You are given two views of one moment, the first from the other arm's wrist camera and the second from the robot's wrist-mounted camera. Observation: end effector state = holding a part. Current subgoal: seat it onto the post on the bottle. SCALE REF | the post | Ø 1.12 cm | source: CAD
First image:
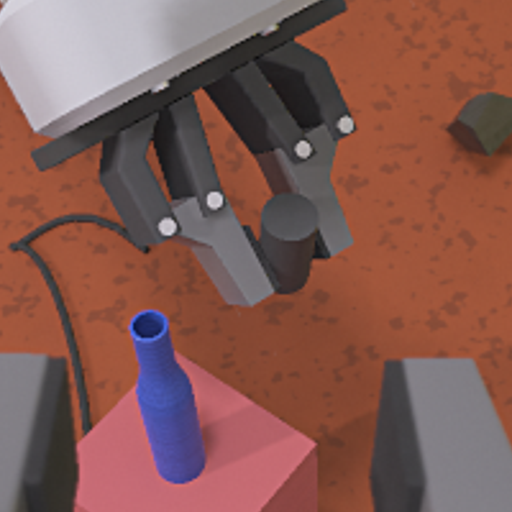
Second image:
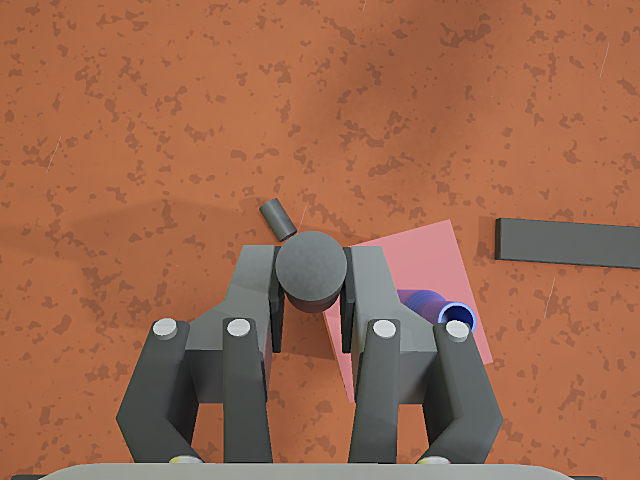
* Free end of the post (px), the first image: [148, 325]
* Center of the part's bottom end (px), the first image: [282, 271]
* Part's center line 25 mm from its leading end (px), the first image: [289, 223]
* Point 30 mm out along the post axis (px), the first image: [133, 260]
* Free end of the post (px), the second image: [457, 321]
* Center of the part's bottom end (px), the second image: [312, 285]
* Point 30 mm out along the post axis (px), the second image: [500, 331]
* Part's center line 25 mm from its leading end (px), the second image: [311, 268]
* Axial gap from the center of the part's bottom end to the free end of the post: 2.3 mm
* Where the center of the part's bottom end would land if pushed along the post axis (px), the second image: [312, 285]
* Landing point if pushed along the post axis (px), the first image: [283, 276]

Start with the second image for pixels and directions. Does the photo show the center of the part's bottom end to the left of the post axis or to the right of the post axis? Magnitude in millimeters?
Left, 41.0 mm

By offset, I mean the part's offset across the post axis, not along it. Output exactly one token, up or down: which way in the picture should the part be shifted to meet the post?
down

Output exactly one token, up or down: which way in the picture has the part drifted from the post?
up

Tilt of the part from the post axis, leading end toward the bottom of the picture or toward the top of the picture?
Down

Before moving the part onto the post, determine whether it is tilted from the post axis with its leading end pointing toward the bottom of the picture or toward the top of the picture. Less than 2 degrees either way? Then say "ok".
Down

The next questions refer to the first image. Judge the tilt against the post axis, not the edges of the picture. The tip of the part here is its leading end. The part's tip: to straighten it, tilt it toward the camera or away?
Toward, by 7.1°.

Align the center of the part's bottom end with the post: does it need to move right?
No

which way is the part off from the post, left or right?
right
